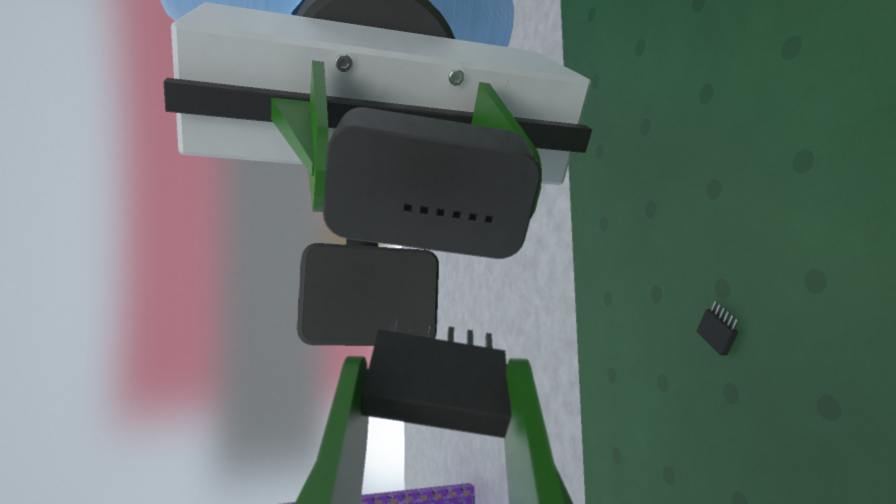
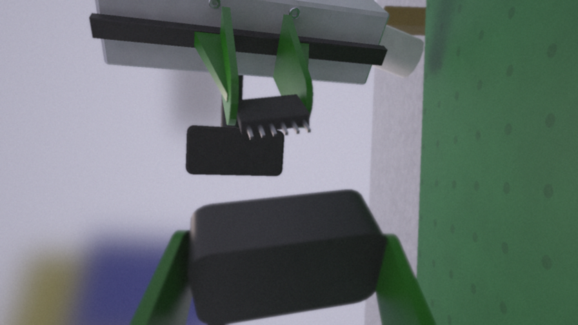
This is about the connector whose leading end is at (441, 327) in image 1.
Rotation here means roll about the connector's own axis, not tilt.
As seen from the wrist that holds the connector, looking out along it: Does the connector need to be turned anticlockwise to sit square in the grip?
yes
